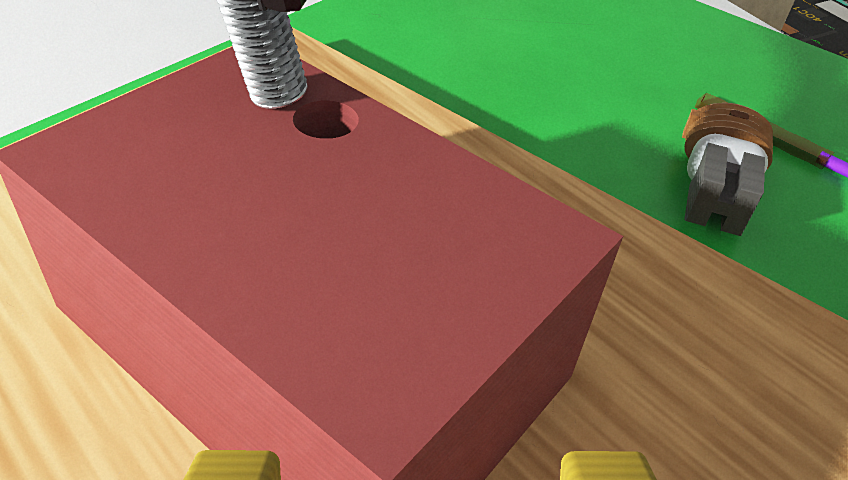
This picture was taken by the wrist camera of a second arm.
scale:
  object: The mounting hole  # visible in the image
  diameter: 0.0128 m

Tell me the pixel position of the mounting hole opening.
(325, 119)

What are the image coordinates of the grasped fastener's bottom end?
(279, 92)

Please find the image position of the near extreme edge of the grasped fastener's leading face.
(279, 109)

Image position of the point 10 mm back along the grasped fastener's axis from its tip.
(266, 49)

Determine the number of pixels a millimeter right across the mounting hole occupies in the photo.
5.1

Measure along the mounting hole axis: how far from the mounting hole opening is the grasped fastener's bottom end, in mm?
1 mm

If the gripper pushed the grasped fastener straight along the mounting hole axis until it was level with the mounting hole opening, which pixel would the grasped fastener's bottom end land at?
(279, 97)

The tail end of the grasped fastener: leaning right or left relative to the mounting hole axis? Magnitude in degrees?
Left, 11 degrees

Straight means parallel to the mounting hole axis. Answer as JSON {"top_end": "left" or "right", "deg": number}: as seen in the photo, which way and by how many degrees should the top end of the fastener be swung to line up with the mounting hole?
{"top_end": "right", "deg": 11}

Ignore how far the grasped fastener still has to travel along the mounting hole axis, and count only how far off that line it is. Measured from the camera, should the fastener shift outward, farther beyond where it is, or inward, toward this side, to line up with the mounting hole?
Inward

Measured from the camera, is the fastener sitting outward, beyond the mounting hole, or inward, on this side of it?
Outward
